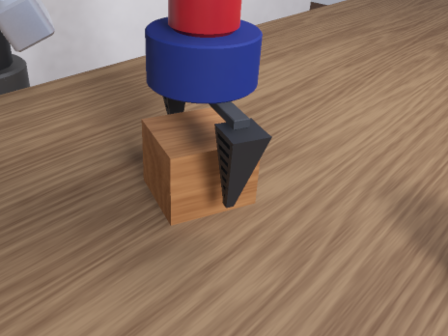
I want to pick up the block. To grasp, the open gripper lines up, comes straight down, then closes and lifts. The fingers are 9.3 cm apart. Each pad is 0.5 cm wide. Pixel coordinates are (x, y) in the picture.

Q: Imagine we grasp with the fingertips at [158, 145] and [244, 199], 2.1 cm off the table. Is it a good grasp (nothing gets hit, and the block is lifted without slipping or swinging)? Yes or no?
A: Yes
